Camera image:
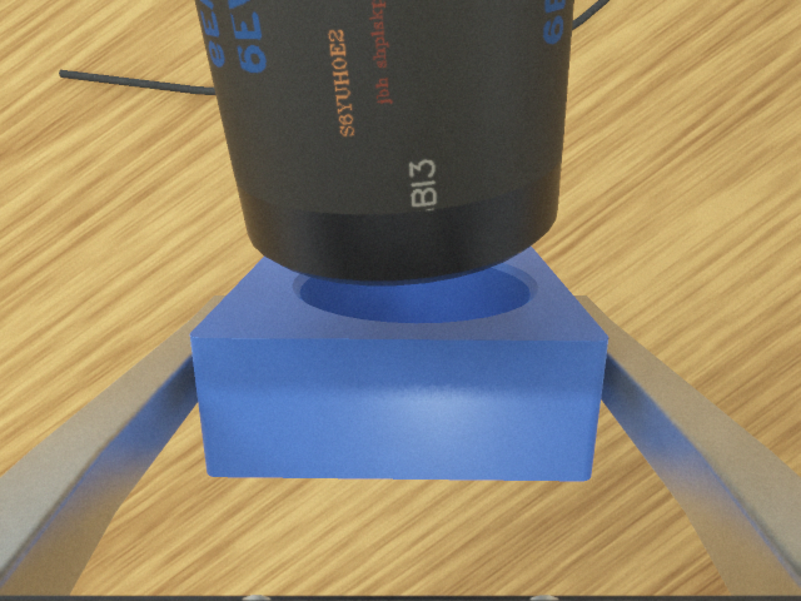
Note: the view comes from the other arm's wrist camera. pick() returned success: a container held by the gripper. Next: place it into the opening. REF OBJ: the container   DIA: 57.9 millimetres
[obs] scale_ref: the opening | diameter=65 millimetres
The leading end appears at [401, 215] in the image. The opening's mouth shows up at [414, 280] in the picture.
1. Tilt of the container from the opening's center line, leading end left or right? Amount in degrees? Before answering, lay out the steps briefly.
Leading end at [401, 215]
30 mm back along its center line: [389, 47]
If it were straight, that would be at [402, 46]
The difference has a component of 11.8 px left
At about 5.86 px/mm, that's 11.8 / 5.86 = 2.0 mm
Its rear end leans asin(2.0 / 30) = 4° that way, so its leading end points right
Answer: Right, 4°
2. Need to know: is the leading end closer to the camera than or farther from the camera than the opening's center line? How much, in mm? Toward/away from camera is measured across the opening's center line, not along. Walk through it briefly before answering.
Leading end at [401, 215], opening at [414, 280]
Gap along the axis ≈ 27.3 mm
Pushed straight in, it lands at [401, 346]
Its miss has a component of 64.9 px closer to the camera
Scale that way ≈ 1.35 px/mm
Offset = 64.9 / 1.35 = 48.1 mm
Answer: Closer, 48.1 mm
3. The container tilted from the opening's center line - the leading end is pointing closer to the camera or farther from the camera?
Farther
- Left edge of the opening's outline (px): [301, 279]
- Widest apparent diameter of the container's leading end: 284 px
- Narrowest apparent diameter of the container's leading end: 114 px
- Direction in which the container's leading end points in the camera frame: [0.07, 0.85, 0.52]
